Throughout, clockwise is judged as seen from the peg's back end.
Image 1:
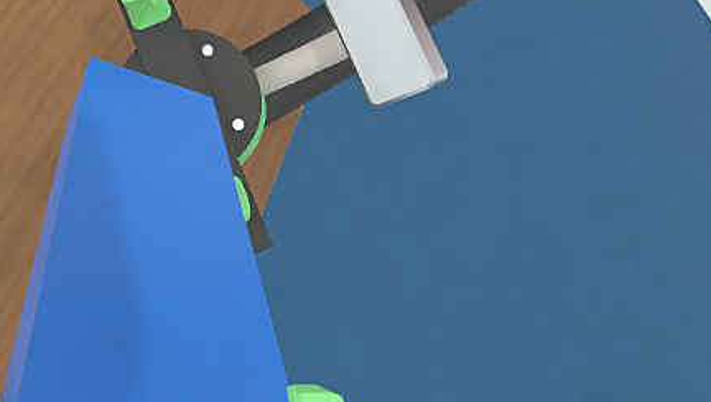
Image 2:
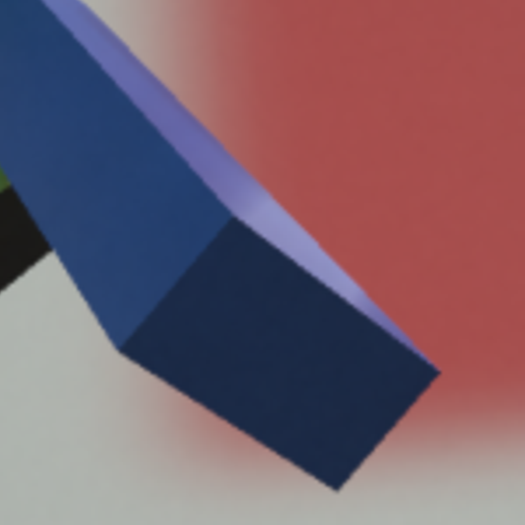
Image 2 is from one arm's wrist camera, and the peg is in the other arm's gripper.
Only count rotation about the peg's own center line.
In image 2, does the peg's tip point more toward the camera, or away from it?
Toward

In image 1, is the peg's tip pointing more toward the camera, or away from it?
Away

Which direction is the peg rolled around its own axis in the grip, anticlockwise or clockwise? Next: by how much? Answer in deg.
Clockwise, 19.6°
